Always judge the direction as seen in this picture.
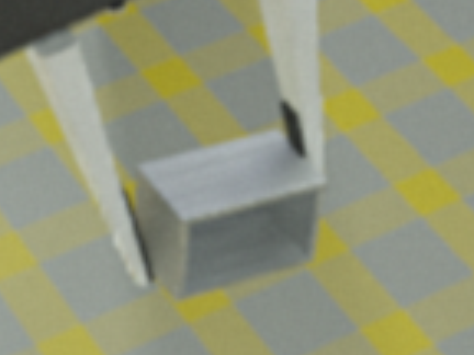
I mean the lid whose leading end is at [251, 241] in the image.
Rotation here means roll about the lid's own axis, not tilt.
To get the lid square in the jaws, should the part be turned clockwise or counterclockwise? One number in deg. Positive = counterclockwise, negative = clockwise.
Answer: 17
